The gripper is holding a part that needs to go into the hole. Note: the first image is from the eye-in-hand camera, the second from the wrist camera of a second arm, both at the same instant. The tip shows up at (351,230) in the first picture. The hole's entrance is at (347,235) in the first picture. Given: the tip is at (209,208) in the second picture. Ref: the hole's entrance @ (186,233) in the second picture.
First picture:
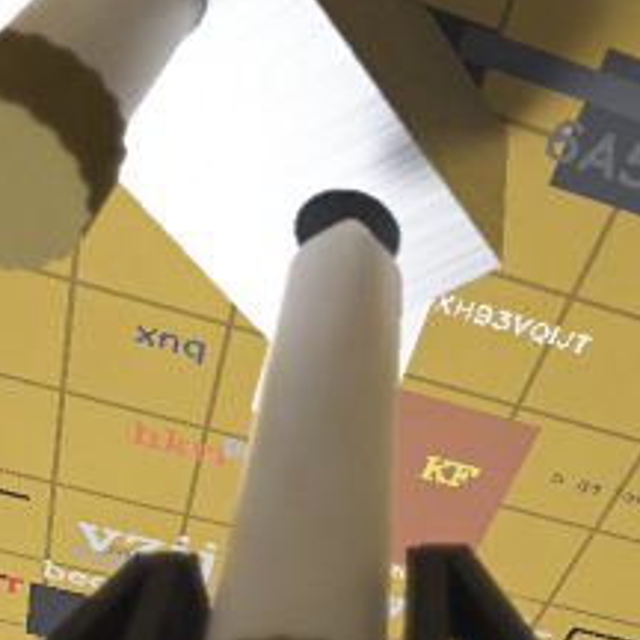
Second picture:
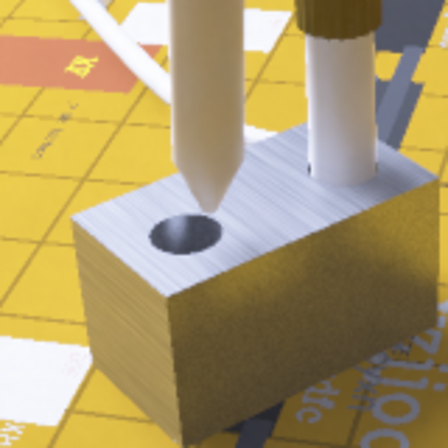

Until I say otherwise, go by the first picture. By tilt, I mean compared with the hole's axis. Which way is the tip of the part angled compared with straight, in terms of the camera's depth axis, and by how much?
Away from the camera, 4°
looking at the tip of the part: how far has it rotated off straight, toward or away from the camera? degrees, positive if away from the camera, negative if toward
+4°
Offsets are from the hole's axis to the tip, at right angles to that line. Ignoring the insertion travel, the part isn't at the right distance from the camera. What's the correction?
Move it farther from the camera.
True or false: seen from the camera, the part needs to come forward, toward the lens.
False
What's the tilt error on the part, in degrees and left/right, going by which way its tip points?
4° left
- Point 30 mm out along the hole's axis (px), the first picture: (311,372)
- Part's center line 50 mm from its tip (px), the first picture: (317,494)
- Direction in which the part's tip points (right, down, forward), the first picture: [-0.05, -0.61, 0.79]
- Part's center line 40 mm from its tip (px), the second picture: (206,39)
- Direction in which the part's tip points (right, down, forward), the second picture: [-0.03, 0.75, 0.66]
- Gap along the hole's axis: 0.7 cm
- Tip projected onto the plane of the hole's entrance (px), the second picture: (211,237)
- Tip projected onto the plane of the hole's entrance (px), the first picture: (358,203)
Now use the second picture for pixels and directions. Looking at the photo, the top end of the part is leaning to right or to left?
right
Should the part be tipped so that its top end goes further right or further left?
left
